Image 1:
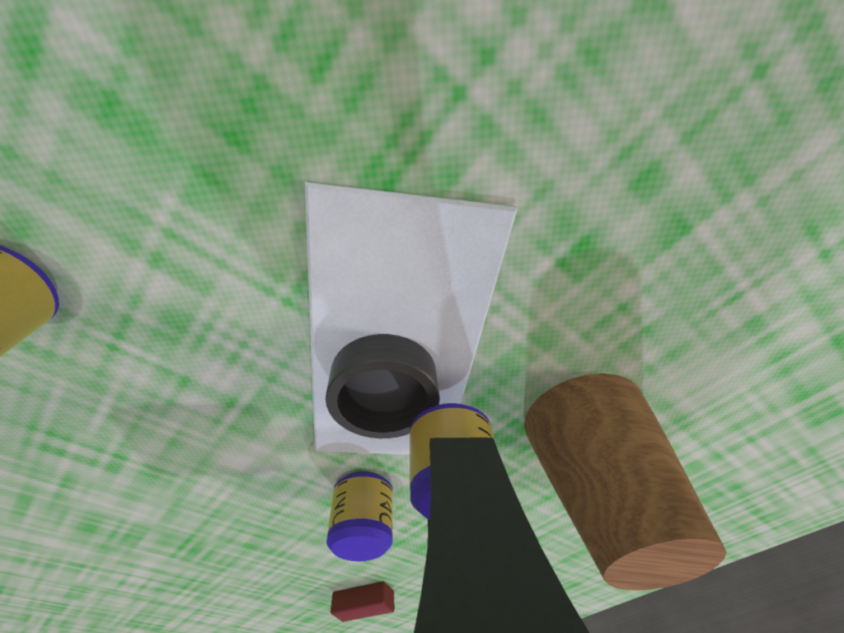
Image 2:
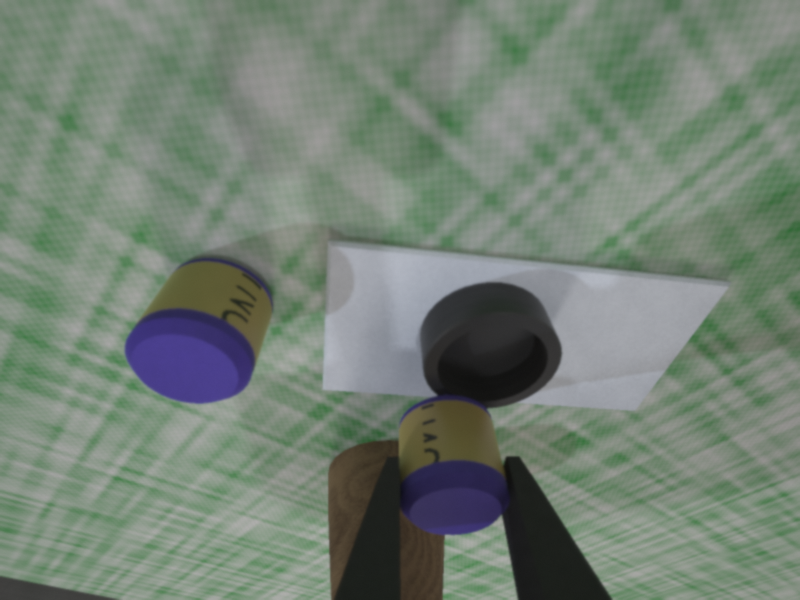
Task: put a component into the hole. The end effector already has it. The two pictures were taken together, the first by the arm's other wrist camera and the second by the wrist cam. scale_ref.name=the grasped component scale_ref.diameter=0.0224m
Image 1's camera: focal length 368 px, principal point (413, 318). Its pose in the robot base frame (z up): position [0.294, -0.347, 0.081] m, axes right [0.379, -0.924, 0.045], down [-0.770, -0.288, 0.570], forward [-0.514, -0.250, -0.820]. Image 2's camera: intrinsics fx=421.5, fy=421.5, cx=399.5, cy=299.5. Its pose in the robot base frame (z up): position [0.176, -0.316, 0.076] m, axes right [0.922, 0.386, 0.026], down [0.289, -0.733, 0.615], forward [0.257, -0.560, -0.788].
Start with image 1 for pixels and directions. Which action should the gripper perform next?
Swing the component's tail end 2° right, pivoting on its leading end. Move the component 18 mm left and 10 mm closer to the camera. Then guide it straight in.
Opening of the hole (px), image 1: (383, 403)
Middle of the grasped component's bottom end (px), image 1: (449, 425)
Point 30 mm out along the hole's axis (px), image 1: (379, 517)
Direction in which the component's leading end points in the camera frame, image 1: [-0.01, -0.59, 0.81]
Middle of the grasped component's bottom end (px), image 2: (444, 420)
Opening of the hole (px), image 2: (492, 366)
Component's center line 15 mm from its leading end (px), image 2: (451, 476)
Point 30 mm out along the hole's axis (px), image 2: (528, 502)
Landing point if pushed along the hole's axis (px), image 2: (444, 418)
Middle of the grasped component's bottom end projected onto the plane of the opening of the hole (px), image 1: (449, 423)

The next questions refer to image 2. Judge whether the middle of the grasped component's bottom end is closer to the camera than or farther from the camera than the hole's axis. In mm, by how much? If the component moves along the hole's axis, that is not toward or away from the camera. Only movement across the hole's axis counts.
16 mm farther
